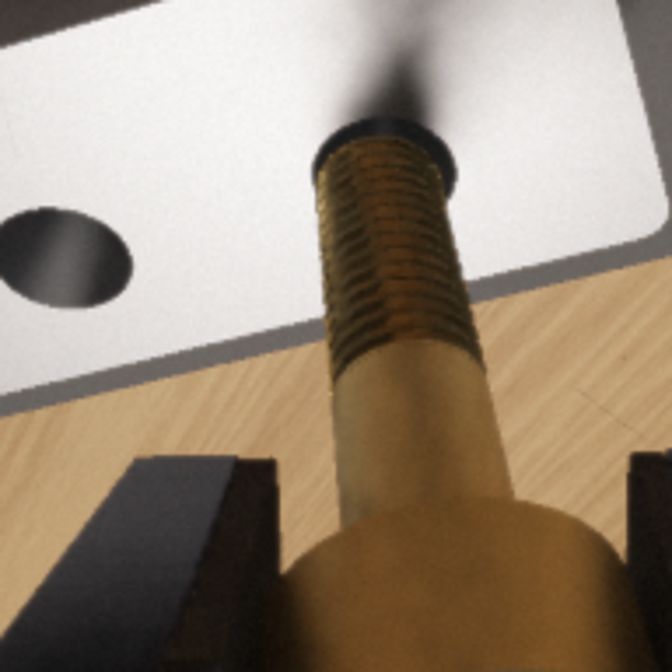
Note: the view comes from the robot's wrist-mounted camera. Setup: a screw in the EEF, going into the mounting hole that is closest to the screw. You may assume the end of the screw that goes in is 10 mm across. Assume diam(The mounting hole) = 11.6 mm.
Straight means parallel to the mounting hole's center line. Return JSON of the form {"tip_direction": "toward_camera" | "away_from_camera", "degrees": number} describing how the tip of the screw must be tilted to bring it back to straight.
{"tip_direction": "toward_camera", "degrees": 6}

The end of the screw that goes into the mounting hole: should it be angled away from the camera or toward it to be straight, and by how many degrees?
Toward the camera, 6°

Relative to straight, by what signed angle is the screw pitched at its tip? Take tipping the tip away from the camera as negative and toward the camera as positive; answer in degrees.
-6°

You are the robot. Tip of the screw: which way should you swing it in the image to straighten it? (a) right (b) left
a

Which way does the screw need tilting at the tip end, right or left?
Right
